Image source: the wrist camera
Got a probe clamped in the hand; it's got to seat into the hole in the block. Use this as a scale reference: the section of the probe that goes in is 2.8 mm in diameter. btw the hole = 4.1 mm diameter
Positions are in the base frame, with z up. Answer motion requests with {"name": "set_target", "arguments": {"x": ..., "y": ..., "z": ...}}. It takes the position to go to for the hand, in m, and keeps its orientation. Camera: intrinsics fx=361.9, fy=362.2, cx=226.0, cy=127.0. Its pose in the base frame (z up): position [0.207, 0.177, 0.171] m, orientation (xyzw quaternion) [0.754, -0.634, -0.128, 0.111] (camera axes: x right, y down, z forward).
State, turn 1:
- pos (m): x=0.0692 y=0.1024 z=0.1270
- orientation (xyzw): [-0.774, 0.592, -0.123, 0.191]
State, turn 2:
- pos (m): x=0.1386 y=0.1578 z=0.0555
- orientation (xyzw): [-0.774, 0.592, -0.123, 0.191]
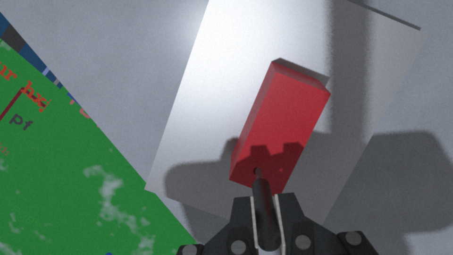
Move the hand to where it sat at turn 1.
{"name": "set_target", "arguments": {"x": 0.0692, "y": 0.1024, "z": 0.1270}}
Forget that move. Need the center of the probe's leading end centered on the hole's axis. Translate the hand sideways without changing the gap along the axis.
{"name": "set_target", "arguments": {"x": 0.1365, "y": 0.1577, "z": 0.0555}}
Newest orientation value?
[-0.774, 0.592, -0.123, 0.191]
